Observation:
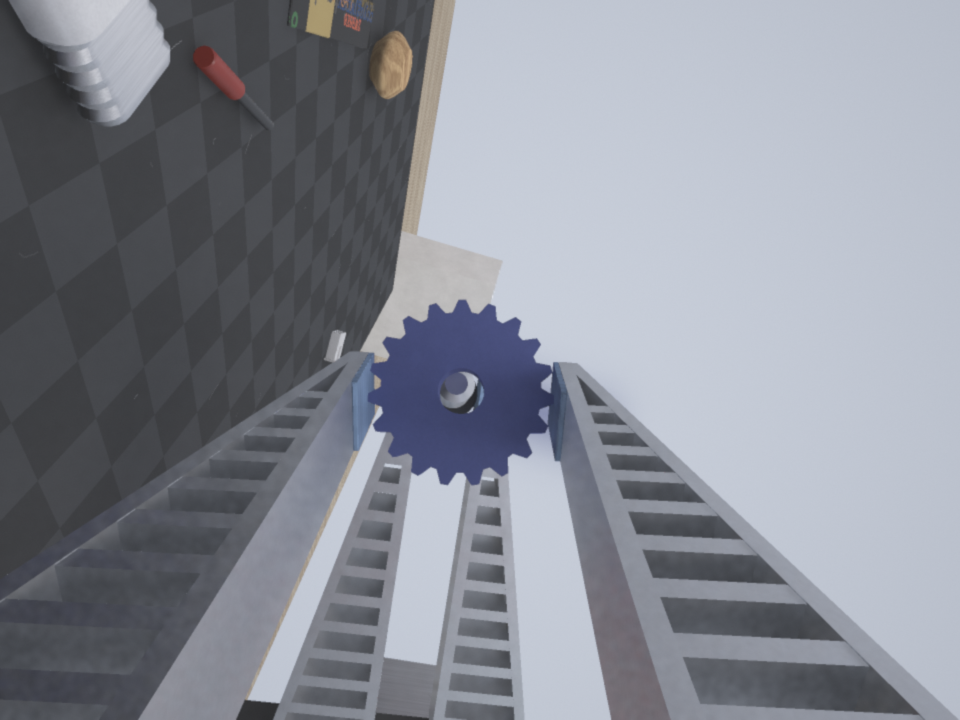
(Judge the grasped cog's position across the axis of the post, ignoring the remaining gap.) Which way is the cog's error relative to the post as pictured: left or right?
Right
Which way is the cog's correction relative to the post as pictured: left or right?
Left
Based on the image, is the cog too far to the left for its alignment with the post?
No
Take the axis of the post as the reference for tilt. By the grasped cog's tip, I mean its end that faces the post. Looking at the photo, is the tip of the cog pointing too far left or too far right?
It's pointing too far right.
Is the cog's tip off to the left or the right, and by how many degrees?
The right, 4°
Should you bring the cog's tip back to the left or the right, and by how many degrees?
The left, 4°
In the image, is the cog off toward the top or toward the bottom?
Bottom
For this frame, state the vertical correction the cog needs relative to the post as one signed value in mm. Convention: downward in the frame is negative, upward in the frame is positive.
+3.8 mm
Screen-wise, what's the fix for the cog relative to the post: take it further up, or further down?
Take it further up on the screen.
